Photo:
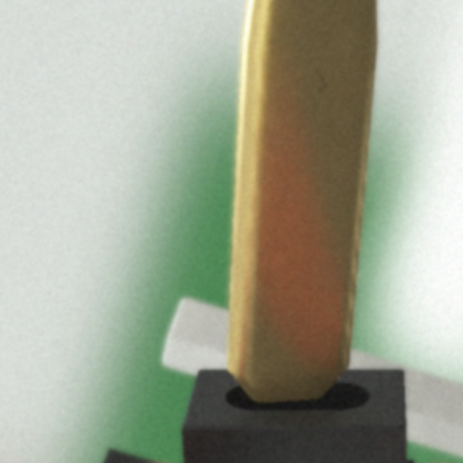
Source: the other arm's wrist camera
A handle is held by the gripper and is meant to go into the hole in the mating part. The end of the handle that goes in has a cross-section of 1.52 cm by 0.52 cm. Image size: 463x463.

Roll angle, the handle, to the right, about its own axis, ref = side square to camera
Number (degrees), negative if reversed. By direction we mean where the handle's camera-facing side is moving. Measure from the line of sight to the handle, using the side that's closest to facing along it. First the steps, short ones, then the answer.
Across its leading end, its midline runs from (250, 397) to (322, 392)
Square to the camera, that would run from (249, 392) to (324, 397)
So it's rolled about 17° to the right
=> 17
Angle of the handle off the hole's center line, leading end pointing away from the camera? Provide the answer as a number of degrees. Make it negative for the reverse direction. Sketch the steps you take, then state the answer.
If it were straight, the handle would be seen about 64° from end-on
It's seen about 64° from end-on
Its rear end leans 64 - 64 = 0°
=> 0
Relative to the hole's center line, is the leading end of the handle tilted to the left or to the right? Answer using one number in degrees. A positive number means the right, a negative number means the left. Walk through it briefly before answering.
Leading end at (286, 394)
30 mm back along its center line: (302, 156)
If it were straight, that would be at (279, 155)
The difference has a component of 23.3 px to the right
At about 8.9 px/mm, that's 23.3 / 8.9 = 2.6 mm
Its rear end leans asin(2.6 / 30) = 5° that way, so its leading end points to the left
=> -5
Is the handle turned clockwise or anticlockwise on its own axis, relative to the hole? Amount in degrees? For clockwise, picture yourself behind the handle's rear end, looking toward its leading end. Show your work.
Across its leading end, its midline runs from (250, 397) to (322, 392)
Matched to the hole, that would run from (249, 391) to (324, 397)
So it's rolled about 18° anticlockwise
=> 18° anticlockwise
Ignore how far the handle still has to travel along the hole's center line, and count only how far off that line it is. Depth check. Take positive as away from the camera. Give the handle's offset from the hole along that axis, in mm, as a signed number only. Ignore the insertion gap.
-1.3
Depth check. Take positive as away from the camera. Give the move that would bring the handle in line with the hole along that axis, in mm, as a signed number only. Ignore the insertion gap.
+1.3
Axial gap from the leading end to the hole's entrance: 0.9 mm
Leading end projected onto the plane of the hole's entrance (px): (287, 401)
